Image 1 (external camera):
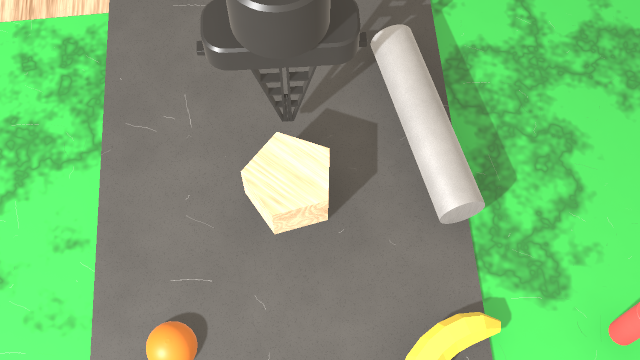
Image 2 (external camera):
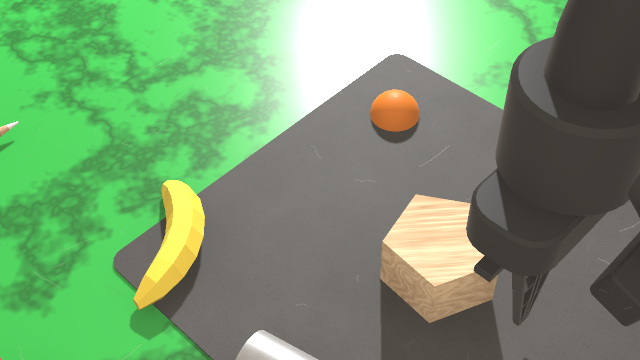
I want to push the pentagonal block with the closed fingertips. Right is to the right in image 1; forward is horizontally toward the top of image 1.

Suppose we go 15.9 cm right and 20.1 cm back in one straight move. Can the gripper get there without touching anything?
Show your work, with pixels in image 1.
Path of the gripper's tip: (288, 119) to (482, 338)
Height above the table: 1.6 cm to 1.6 cm
After 4.2 cm, a finger hits the pentagonal block at (303, 140).
Answer: No
